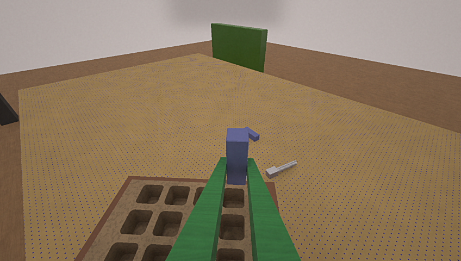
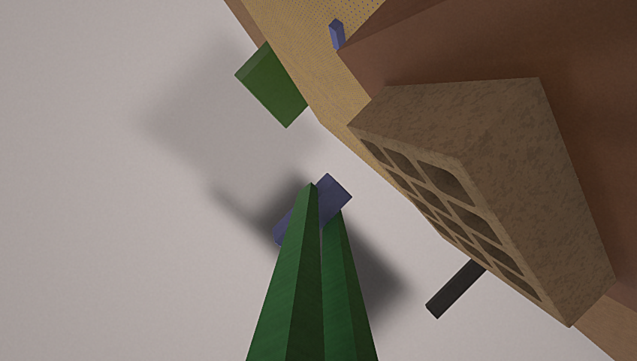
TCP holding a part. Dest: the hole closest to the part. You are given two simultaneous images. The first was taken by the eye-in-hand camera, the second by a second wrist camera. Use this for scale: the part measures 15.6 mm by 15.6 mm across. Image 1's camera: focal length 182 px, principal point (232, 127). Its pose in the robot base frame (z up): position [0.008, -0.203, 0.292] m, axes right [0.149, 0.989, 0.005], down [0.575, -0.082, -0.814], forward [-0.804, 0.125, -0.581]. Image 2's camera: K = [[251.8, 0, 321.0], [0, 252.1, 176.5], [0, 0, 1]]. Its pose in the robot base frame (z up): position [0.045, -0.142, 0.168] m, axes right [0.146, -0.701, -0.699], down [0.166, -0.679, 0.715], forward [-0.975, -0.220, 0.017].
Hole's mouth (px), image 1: (233, 197)
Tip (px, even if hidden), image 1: (236, 177)
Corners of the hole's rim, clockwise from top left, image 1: (223, 187), (244, 188), (244, 208), (221, 207)
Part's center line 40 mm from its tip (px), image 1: (237, 141)
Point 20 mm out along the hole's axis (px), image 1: (233, 184)
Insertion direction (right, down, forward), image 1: [-0.01, 0.81, 0.58]
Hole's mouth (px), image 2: (376, 153)
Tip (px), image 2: (339, 184)
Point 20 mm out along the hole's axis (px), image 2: (352, 178)
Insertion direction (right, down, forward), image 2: [0.70, -0.72, -0.02]
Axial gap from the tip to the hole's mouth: 27.4 mm
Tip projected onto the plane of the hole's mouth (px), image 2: (373, 149)
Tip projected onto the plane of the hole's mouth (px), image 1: (235, 196)
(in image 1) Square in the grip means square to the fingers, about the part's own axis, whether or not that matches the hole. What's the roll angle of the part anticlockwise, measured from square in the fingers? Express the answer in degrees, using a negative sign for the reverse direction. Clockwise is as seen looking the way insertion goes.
0
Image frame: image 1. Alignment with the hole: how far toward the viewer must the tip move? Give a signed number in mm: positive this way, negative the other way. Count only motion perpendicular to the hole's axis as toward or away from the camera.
1.1
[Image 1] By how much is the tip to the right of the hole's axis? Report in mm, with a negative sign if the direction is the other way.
2.3
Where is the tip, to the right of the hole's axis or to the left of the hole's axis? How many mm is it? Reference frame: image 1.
Right, 2.3 mm
